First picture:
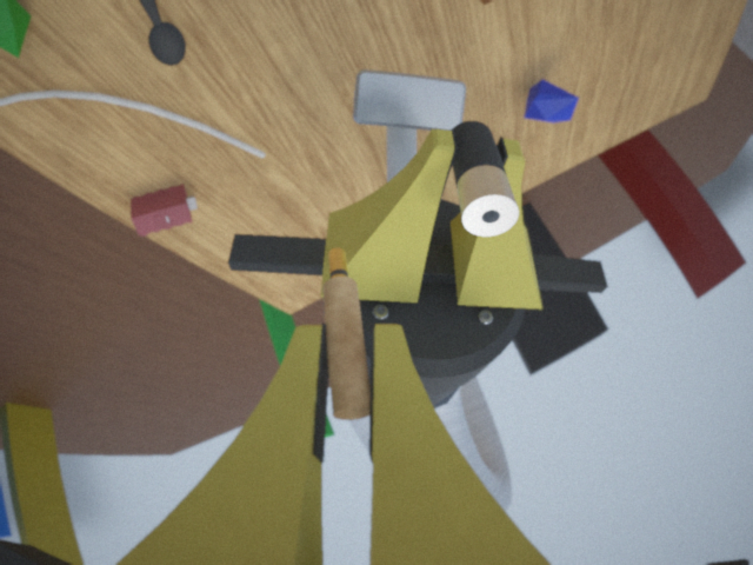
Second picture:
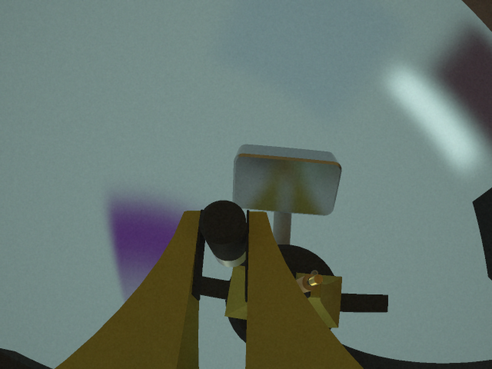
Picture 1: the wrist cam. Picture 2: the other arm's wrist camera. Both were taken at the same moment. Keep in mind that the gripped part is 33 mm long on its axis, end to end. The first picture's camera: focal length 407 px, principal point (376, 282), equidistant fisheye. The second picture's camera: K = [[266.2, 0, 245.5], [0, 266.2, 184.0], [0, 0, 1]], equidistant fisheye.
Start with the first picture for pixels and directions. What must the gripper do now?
Tilt the gripped part's tail end 8° left, pivoting on its leading end. Move the gripped part 31 mm right and 3 mm towards the camera. Then slide it straight in.
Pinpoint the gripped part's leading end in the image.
(337, 253)
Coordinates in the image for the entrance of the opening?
(490, 216)
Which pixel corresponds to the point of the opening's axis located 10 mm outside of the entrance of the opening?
(500, 255)
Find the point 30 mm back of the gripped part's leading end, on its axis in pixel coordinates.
(350, 394)
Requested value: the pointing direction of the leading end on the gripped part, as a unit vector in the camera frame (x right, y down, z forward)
[-0.13, -0.80, 0.59]
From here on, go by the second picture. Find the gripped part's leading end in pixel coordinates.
(318, 279)
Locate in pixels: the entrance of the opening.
(231, 250)
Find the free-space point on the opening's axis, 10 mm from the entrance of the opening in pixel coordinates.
(233, 257)
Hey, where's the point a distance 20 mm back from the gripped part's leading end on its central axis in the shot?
(301, 285)
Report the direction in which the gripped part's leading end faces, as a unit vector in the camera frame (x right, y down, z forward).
[0.11, -0.47, -0.88]
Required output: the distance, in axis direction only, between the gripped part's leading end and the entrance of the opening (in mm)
4 mm
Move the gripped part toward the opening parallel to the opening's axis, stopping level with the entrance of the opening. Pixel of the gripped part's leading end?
(321, 276)
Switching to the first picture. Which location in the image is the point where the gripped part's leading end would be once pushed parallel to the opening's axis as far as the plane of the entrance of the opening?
(338, 236)
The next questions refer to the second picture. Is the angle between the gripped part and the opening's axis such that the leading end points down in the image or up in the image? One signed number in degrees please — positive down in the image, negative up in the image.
1
